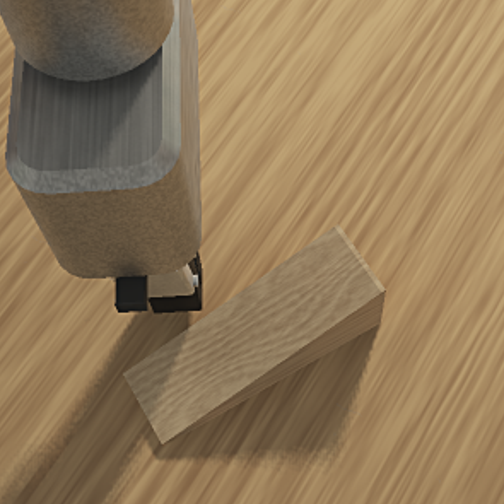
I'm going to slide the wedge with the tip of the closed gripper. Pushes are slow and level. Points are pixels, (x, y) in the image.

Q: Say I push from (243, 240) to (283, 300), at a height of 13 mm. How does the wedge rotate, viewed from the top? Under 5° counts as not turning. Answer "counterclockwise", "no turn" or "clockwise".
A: clockwise

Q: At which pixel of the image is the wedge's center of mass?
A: (282, 322)

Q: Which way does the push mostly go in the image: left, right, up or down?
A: down
